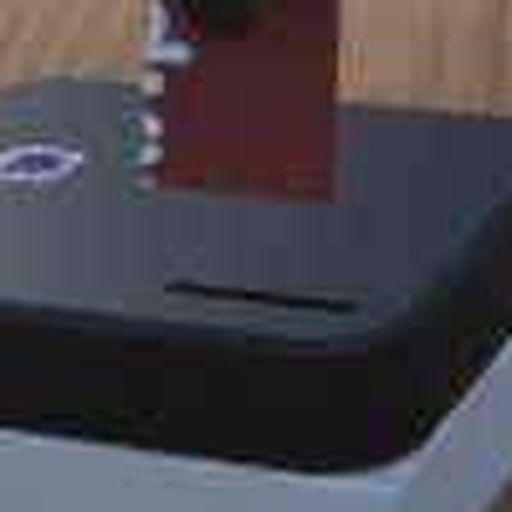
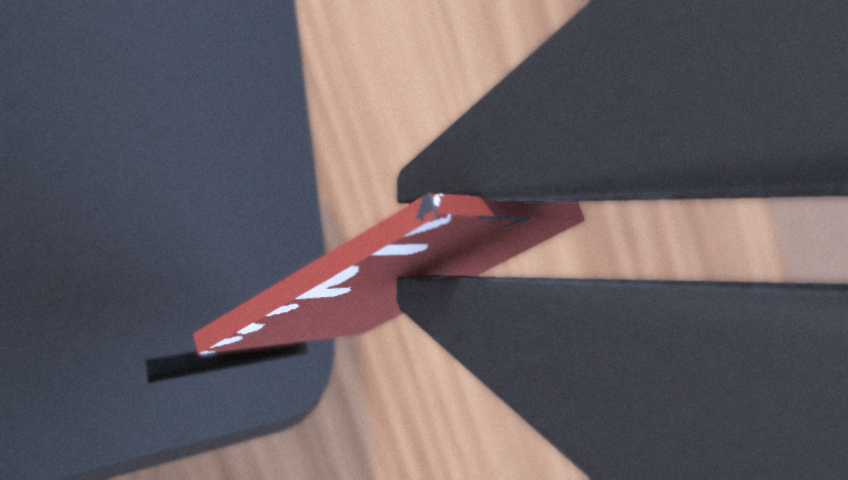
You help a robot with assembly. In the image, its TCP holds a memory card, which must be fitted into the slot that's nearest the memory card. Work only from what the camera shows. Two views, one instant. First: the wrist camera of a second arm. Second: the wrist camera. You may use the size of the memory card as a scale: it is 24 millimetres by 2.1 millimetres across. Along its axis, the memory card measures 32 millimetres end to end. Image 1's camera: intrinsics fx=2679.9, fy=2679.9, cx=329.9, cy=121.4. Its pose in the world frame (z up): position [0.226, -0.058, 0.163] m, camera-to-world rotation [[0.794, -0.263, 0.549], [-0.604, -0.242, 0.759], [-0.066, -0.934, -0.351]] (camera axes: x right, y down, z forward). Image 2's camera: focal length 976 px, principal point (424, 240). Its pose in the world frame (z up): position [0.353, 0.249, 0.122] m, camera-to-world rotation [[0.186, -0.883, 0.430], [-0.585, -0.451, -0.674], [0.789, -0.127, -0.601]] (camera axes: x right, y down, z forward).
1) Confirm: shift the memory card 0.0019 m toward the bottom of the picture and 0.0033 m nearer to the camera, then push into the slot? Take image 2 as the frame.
Not yet. That move goes the wrong way. Tilt the memory card's back end 17° toward the bottom of the picture, pivoting on its leading end. Twist it 2° anticlockwise, as seen from its back end. Shift the memory card 0.0019 m toward the bottom of the picture and 0.0033 m further from the camera. Then guide it straight in.
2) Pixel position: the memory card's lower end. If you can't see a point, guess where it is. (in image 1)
(235, 192)
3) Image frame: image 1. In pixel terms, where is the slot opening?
(260, 297)
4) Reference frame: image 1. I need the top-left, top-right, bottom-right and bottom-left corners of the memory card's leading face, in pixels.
(140, 183), (149, 182), (332, 201), (324, 203)
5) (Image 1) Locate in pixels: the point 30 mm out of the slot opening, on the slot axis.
(240, 54)
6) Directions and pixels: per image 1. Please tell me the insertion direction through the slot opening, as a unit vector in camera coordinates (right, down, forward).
[0.07, 0.93, 0.35]
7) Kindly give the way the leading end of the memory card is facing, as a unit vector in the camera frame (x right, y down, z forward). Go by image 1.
[-0.05, 0.99, 0.09]
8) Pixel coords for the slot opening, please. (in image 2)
(233, 356)
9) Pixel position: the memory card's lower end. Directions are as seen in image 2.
(284, 334)
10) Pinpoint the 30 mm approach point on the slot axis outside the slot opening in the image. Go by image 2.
(439, 339)
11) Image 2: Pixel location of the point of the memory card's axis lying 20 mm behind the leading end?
(419, 261)
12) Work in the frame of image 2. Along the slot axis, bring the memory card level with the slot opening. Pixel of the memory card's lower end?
(210, 341)
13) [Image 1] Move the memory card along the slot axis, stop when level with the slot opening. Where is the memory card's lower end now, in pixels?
(243, 287)
